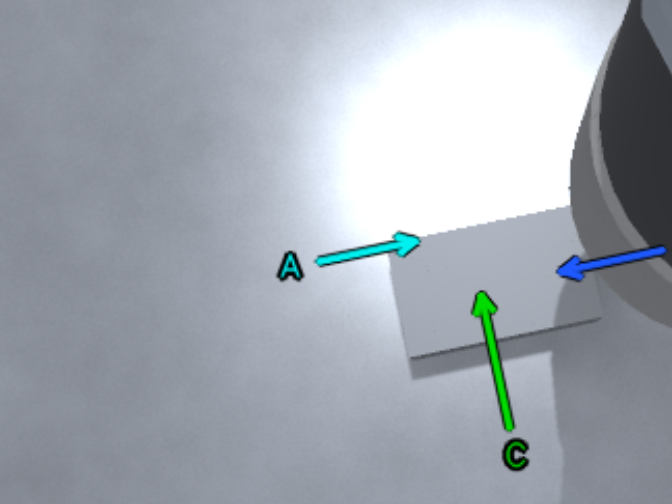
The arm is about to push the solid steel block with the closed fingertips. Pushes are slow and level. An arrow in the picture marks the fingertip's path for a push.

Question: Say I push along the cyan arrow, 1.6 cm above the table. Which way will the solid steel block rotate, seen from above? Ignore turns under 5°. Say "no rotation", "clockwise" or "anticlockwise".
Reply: clockwise
